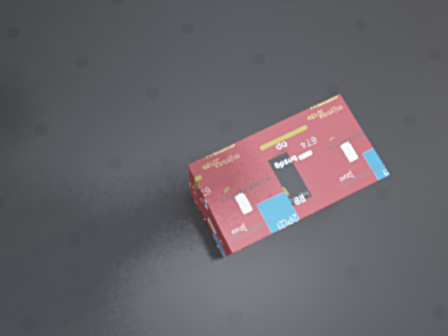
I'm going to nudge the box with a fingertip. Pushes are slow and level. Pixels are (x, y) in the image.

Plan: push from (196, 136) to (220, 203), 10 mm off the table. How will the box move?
It slides, and turns counterclockwise by about 25° (seen from above).
